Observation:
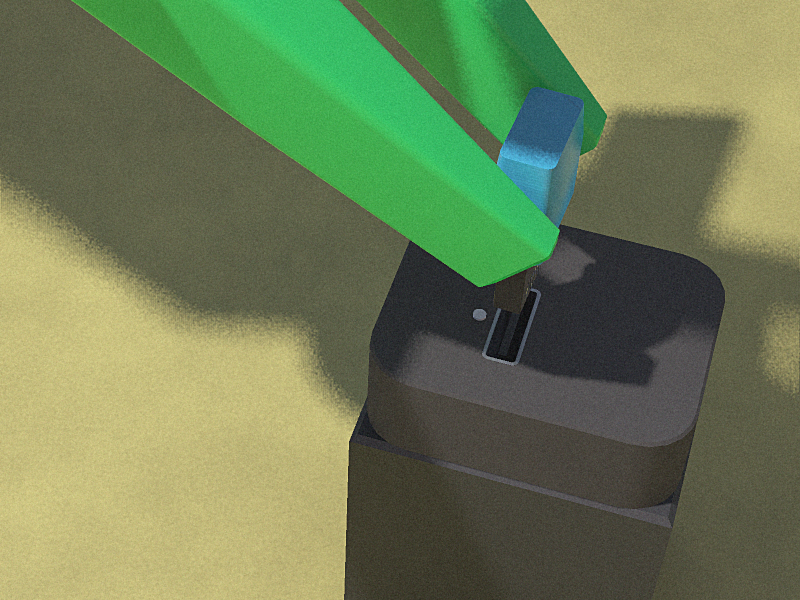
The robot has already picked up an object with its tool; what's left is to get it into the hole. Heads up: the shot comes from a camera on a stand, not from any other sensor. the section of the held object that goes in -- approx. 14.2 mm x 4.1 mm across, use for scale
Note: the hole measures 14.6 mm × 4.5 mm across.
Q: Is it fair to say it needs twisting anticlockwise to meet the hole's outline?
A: Yes

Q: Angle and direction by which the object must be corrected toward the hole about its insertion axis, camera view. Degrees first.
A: 3° counterclockwise

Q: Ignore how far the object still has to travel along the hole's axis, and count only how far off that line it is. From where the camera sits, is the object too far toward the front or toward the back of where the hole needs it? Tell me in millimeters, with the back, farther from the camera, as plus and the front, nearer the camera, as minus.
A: -1 mm

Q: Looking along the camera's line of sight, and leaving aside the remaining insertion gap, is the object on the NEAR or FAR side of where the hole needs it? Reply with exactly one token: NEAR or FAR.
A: NEAR

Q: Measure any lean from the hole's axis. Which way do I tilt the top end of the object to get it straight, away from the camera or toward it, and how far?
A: Toward the camera, 2 degrees

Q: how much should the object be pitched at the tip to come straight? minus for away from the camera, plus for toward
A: -2°
